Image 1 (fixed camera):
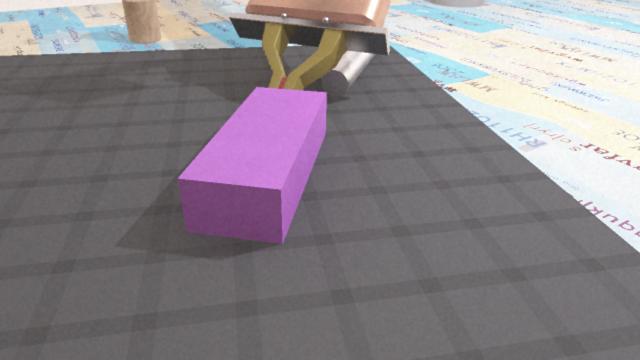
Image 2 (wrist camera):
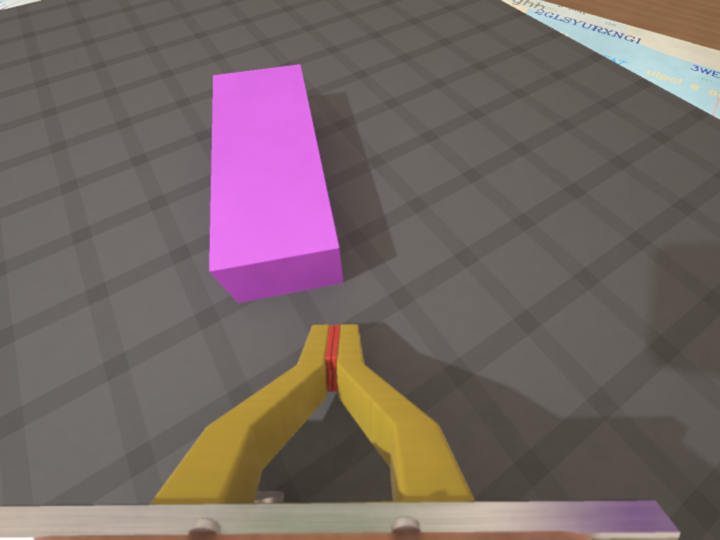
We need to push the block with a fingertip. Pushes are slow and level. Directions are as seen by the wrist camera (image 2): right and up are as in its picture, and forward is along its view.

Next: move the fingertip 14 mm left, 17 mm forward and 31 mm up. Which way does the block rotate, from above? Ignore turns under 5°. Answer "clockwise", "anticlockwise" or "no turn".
no turn
